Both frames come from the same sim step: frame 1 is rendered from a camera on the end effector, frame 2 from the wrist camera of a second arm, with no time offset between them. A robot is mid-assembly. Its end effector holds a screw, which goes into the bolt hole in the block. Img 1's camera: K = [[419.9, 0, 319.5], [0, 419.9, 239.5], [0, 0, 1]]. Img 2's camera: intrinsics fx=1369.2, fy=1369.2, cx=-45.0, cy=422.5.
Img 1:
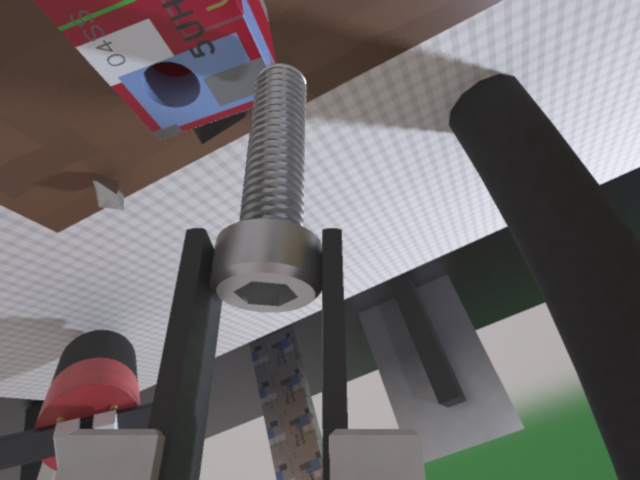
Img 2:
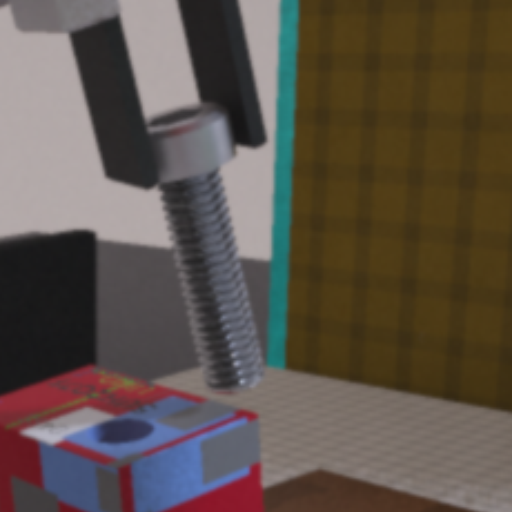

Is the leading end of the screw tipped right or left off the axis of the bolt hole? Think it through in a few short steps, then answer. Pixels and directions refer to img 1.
Leading end at (281, 84)
50 mm back along its center line: (271, 220)
If it were straight, that would be at (305, 219)
The difference has a component of 33.8 px left
At about 4.05 px/mm, that's 33.8 / 4.05 = 8.3 mm
Its tail end leans asin(8.3 / 50) = 10° that way, so its leading end points right
So: Right
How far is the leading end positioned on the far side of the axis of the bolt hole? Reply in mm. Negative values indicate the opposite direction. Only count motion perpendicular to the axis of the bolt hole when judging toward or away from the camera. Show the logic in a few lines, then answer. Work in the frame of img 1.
Img 1: leading end at (281, 84), bolt hole at (171, 85)
Img 2: leading end at (235, 381), bolt hole at (120, 431)
Let g be the gap along the axis, d the offset away from img 1's camera, and s the offset to the right in img 1
s ≈ 32.9 mm
In img 1 it looks -4.6 mm out along the axis: 0.63 g + 0.76 d - 0.14 s = -4.6
In img 2 it looks 10.0 mm out along the axis: 0.93 g - 0.34 d + 0.1 s = 10.0
Solving: g = 5.5 mm, d = -4.6 mm
So: -4.6
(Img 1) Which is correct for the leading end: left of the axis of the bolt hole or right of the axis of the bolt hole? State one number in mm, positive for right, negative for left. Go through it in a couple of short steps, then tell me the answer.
Leading end at (281, 84), bolt hole at (171, 85)
Gap along the axis ≈ 5.6 mm
Pushed straight in, it lands at (279, 72)
Its miss has a component of 108.6 px right
Scale that way ≈ 3.3 px/mm
Offset = 108.6 / 3.3 = 32.9 mm
So: 32.9
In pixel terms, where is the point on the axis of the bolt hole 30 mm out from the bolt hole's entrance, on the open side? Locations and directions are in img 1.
(170, 159)
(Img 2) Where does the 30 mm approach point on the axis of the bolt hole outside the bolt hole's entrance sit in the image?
(109, 316)
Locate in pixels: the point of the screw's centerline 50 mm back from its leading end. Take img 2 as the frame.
(192, 196)
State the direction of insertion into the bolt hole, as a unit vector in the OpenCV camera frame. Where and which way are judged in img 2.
[0.12, 0.93, 0.34]
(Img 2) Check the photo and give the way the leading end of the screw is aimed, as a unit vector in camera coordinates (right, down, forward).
[0.28, 0.89, 0.37]
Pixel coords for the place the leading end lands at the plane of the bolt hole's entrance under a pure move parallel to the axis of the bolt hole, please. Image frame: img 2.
(236, 401)
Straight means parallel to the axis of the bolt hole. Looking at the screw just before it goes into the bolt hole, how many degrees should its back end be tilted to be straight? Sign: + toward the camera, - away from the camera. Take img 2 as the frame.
-4°
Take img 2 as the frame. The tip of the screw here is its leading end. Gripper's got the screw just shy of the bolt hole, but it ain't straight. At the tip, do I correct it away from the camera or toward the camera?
Toward
